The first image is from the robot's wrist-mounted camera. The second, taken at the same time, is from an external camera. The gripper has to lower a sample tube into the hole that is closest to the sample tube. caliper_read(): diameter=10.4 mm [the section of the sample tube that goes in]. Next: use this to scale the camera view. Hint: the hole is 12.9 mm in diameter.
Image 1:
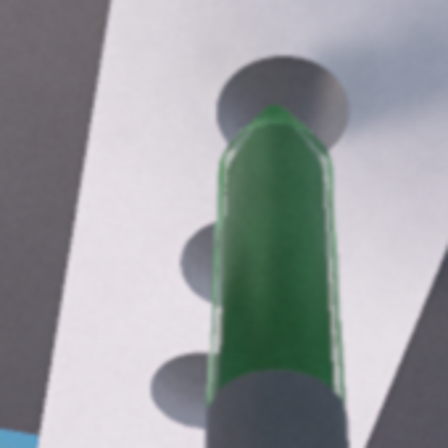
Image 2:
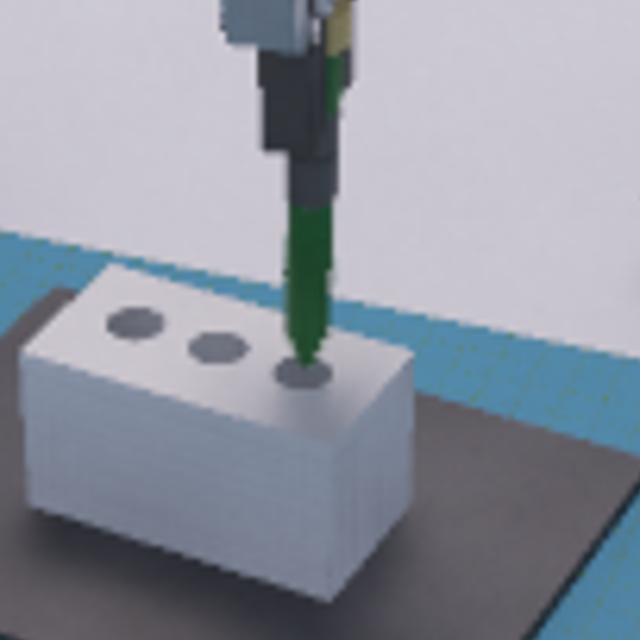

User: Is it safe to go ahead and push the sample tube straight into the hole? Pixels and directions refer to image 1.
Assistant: Yes. It's lined up and straight, so guide it straight in.
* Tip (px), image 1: (274, 116)
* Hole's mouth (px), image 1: (282, 113)
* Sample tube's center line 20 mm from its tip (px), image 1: (275, 244)
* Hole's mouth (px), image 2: (302, 372)
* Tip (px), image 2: (305, 366)
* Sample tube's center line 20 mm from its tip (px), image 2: (308, 285)
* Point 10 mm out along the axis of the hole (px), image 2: (303, 332)
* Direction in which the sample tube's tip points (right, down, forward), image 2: [-0.04, 0.77, 0.64]
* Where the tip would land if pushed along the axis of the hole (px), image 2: (305, 371)
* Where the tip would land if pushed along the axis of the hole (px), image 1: (275, 108)
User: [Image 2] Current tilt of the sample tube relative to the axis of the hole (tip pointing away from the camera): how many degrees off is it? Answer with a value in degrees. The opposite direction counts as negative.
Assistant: +1.4
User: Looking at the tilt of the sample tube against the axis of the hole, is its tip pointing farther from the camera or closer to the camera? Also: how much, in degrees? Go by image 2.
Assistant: 1.4° farther
